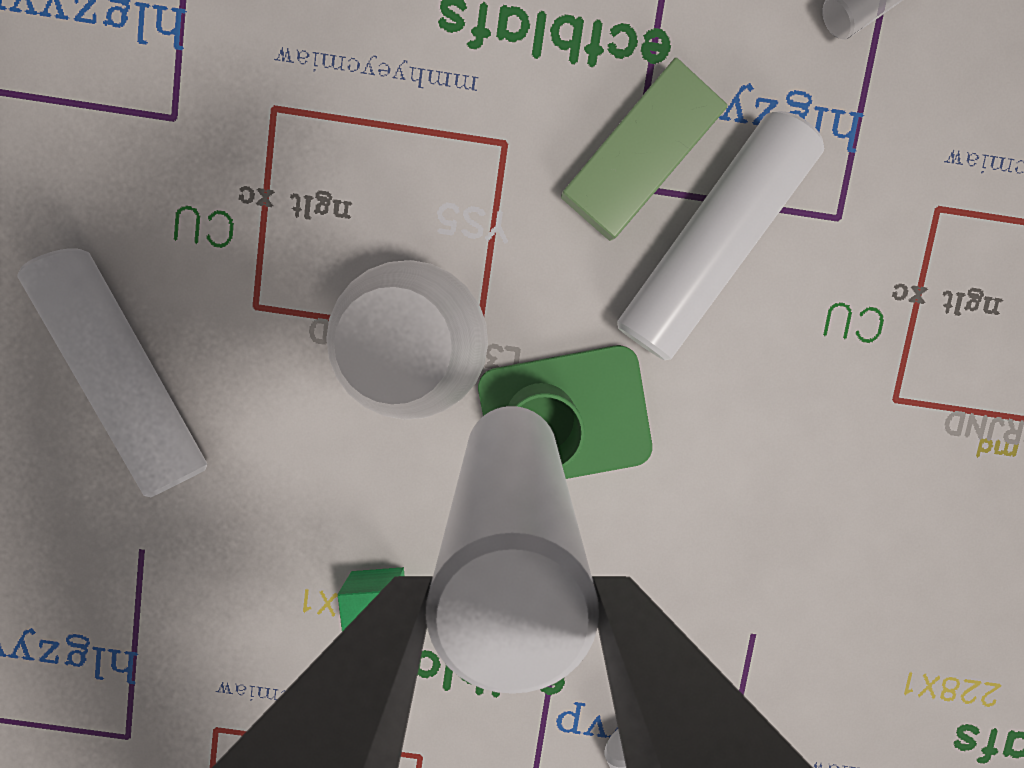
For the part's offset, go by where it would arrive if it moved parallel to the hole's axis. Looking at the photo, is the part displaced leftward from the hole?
Yes

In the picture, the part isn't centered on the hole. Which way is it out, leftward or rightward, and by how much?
Leftward, 13.3 mm

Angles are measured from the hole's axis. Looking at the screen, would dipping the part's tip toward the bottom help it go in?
Yes

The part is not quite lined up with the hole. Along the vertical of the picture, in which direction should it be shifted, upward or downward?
Downward

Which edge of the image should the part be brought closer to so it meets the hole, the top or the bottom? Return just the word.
bottom
